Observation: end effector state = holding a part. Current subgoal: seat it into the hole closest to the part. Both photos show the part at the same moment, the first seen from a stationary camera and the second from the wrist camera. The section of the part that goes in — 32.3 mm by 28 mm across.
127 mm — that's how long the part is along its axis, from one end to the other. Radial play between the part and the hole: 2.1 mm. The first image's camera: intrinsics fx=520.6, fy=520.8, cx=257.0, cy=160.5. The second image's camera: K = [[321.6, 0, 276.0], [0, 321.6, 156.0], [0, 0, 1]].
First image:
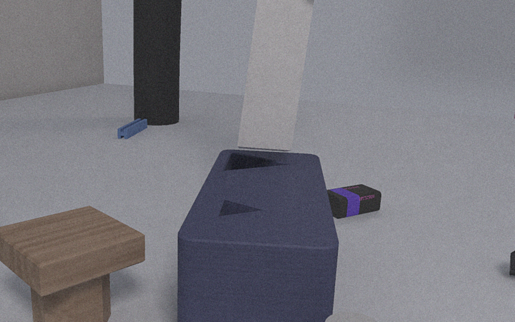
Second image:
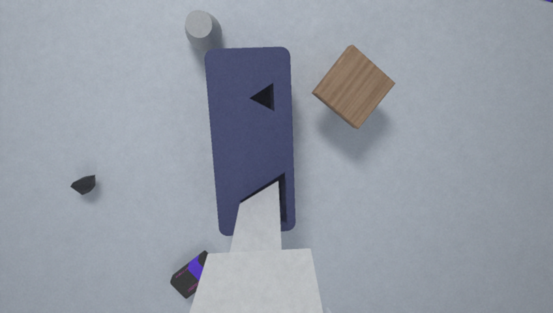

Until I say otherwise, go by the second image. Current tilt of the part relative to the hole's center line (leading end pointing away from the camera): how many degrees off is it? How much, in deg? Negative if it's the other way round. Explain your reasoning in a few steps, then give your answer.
Leading end at (266, 202)
50 mm back along its center line: (264, 242)
If it were straight, that would be at (272, 232)
The difference has a component of 8.0 px away from the camera
At about 1.65 px/mm, that's 8.0 / 1.65 = 4.8 mm
Its tail end leans asin(4.8 / 50) = 6° that way, so its leading end points towards the camera
Answer: -6
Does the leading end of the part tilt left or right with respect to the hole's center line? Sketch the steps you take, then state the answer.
Leading end at (266, 202)
50 mm back along its center line: (264, 242)
If it were straight, that would be at (272, 232)
The difference has a component of 10.0 px left
At about 1.8 px/mm, that's 10.0 / 1.8 = 5.6 mm
Its tail end leans asin(5.6 / 50) = 6° that way, so its leading end points right
Answer: Right
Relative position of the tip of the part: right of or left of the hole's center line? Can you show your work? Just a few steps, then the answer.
Leading end at (266, 202), hole at (270, 199)
Gap along the axis ≈ 8.6 mm
Pushed straight in, it lands at (265, 198)
Its miss has a component of 4.8 px left
Scale that way ≈ 1.36 px/mm
Offset = 4.8 / 1.36 = 3.5 mm
Answer: Left
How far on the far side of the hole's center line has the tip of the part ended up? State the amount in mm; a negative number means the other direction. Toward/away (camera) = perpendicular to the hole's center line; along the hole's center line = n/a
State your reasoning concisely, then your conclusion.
The second image: leading end at (266, 202), hole at (270, 199)
The first image: leading end at (256, 147), hole at (248, 161)
Let g be the gap along the axis, d the offset away from the second image's camera, and s the offset to the right in the second image
s ≈ -3.5 mm
In the second image it looks 0.8 mm out along the axis: 0.34 g + 0.94 d + 0.02 s = 0.8
In the first image it looks 7.9 mm out along the axis: 0.97 g + 0.26 d - 0.03 s = 7.9
Solving: g = 8.6 mm, d = -2.2 mm
Answer: -2.2
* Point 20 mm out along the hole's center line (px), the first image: (250, 125)
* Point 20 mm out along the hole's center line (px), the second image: (273, 209)
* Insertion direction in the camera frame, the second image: [-0.10, -0.20, 0.97]
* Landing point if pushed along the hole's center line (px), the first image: (255, 162)
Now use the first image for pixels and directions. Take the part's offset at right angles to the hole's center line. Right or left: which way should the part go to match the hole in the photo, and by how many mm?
Left, 3.7 mm
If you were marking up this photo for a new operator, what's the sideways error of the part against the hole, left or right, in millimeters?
Right, 3.7 mm
